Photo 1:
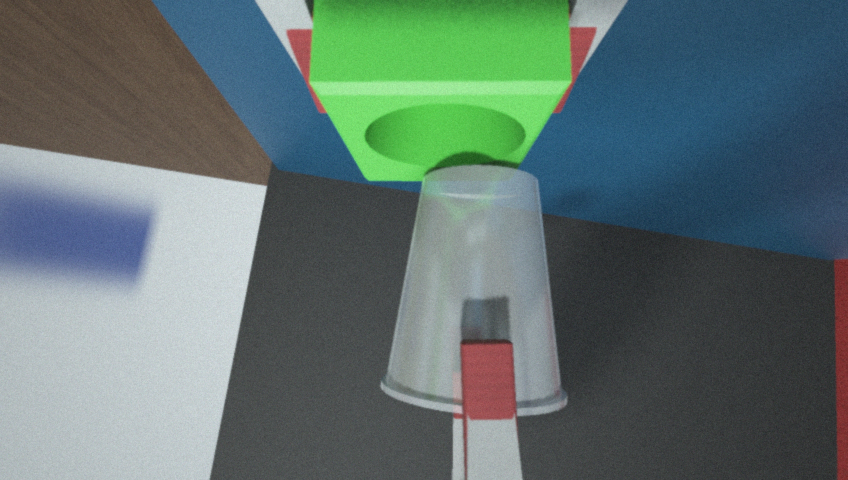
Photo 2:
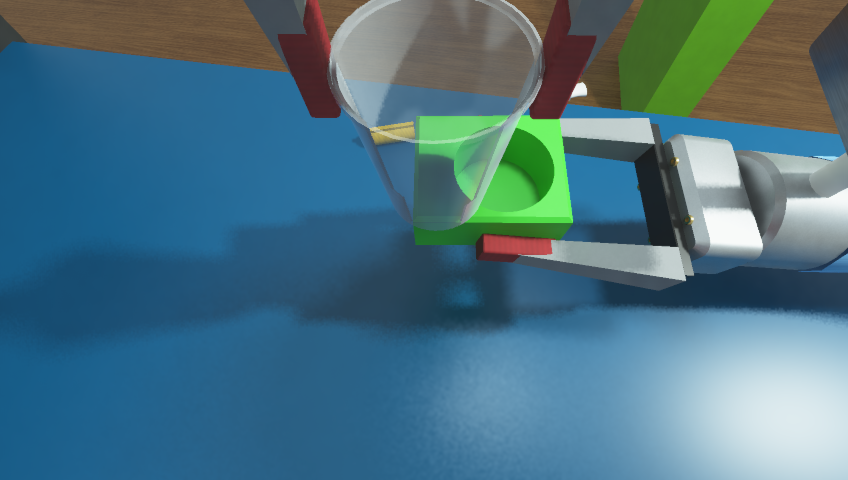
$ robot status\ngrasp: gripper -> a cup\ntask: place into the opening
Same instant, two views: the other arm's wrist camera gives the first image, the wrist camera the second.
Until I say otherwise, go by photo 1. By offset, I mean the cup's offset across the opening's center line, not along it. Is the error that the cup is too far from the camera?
Yes
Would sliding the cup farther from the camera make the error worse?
Yes
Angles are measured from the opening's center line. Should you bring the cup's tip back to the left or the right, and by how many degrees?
The left, 2°
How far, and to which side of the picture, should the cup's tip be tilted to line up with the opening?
2° to the left
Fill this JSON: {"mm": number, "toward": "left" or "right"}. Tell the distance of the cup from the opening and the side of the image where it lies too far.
{"mm": 11, "toward": "right"}
